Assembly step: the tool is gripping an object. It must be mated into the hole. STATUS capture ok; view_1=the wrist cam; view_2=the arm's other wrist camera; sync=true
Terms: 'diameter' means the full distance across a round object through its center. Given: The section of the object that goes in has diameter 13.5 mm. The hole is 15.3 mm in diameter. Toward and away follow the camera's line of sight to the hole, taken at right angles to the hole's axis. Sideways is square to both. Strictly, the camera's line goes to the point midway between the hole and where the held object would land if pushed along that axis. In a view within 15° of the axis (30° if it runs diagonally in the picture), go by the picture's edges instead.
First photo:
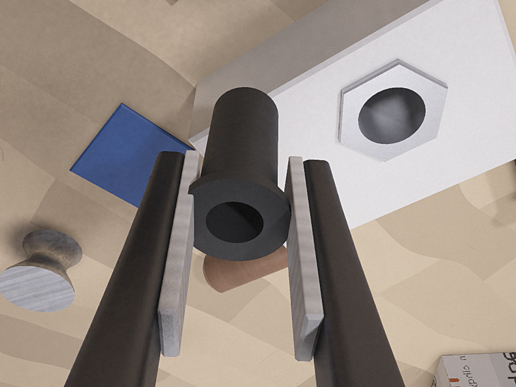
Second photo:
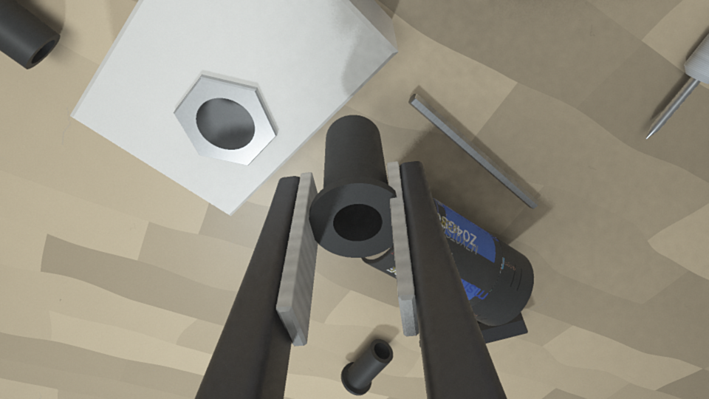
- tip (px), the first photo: (245, 116)
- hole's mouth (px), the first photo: (391, 116)
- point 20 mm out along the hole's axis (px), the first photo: (412, 171)
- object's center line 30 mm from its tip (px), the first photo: (235, 217)
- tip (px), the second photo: (353, 140)
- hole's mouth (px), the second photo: (225, 125)
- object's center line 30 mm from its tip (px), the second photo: (357, 219)
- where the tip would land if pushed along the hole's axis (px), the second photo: (353, 121)
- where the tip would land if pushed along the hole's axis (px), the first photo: (246, 92)

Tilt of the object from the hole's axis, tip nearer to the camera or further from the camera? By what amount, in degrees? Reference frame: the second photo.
further, 1.3°

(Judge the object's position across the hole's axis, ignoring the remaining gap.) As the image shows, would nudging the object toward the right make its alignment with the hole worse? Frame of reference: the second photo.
Yes

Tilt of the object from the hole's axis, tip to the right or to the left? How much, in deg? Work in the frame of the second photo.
left, 2.2°

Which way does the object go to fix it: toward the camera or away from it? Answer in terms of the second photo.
Away from the camera, 12.7 mm.
